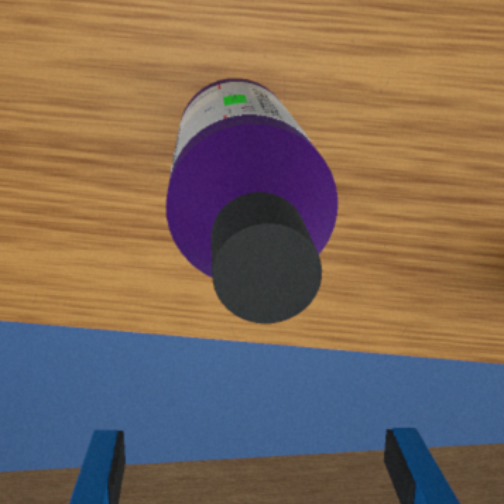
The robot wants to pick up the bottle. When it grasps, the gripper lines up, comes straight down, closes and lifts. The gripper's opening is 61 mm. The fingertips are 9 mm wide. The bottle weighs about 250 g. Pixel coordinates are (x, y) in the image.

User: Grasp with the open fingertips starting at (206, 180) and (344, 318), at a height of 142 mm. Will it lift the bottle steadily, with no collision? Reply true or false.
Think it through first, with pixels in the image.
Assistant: Way in: clear.
The fingers overlap it by 24 mm from their tips.
Width at the pads: 28 mm
Once gripped, the pads press on it head-on.
Weight: about 250 g
Center of mass: (242, 169), 1 mm horizontally from the middle of where it's gripped
The pads can hold that.
Answer: true
